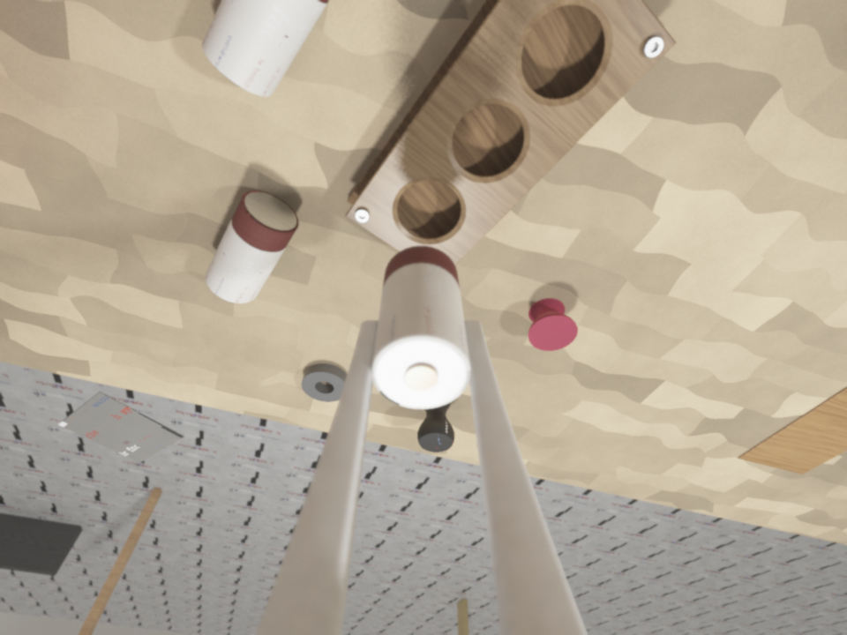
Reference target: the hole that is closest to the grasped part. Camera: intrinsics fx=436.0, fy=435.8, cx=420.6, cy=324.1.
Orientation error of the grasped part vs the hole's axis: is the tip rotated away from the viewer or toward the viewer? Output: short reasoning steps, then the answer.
If it were straight, the grasped part would be seen about 36° from end-on
It's seen about 30° from end-on
Its back end leans 36 - 30 = 6° toward the viewer, so its tip points away from the viewer
So: Away
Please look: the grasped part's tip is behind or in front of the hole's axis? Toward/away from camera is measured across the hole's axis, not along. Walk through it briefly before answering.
Tip at (421, 278), hole at (429, 212)
Gap along the axis ≈ 44.8 mm
Pushed straight in, it lands at (424, 217)
Its miss has a component of 5.0 px away from the viewer
Scale that way ≈ 2.13 px/mm
Offset = 5.0 / 2.13 = 2.3 mm
So: Behind
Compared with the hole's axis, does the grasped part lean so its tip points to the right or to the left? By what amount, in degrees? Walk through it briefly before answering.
Tip at (421, 278)
50 mm back along its center line: (421, 375)
If it were straight, that would be at (415, 387)
The difference has a component of 5.3 px to the right
At about 3.78 px/mm, that's 5.3 / 3.78 = 1.4 mm
Its back end leans asin(1.4 / 50) = 2° that way, so its tip points to the left
So: Left, 2°
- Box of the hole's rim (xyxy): [396, 181, 461, 240]
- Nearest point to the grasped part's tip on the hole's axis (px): (426, 273)
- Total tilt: 6°
